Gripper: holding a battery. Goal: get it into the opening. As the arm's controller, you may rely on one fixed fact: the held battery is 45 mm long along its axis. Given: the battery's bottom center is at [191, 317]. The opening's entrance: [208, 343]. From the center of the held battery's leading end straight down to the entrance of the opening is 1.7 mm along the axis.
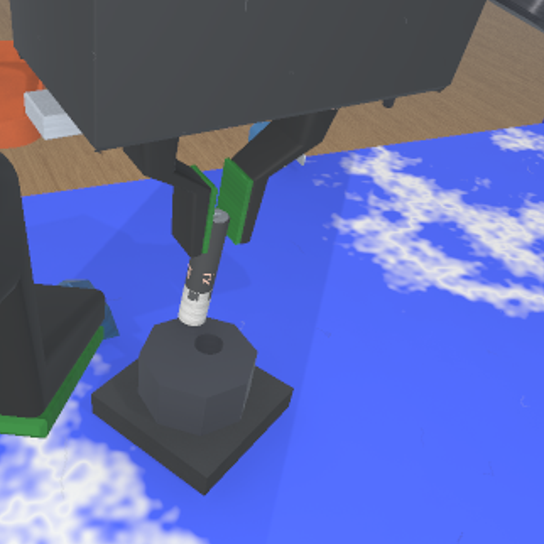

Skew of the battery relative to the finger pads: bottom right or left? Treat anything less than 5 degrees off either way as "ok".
left
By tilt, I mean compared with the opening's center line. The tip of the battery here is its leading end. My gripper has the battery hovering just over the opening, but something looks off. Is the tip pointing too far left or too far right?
Too far left.
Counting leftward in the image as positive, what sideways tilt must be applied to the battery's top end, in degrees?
5°
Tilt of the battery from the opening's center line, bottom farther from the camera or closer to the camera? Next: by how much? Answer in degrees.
closer, 4 degrees
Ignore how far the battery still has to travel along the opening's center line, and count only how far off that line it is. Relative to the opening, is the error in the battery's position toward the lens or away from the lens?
Away from the lens
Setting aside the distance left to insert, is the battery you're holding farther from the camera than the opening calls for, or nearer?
Farther
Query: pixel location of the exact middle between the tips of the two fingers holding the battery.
[210, 237]
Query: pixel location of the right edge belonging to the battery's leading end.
[204, 320]
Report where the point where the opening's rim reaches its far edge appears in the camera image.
[209, 333]
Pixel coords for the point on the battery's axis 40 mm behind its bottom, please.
[212, 225]
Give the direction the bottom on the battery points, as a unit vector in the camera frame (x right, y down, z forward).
[-0.17, 0.77, 0.62]
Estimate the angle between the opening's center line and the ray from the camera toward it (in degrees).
47 degrees
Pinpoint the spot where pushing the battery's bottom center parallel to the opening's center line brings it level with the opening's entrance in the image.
[191, 321]
